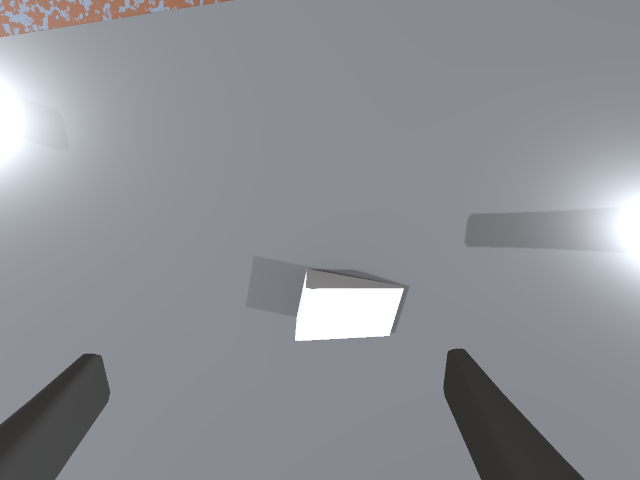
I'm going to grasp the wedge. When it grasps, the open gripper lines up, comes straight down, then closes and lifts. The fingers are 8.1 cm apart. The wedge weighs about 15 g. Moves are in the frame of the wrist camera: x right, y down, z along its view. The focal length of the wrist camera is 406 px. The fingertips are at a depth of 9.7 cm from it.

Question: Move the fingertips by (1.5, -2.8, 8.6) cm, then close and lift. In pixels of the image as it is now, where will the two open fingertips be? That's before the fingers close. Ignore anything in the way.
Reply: (240, 249) and (420, 247)

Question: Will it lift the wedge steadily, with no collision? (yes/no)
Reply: no
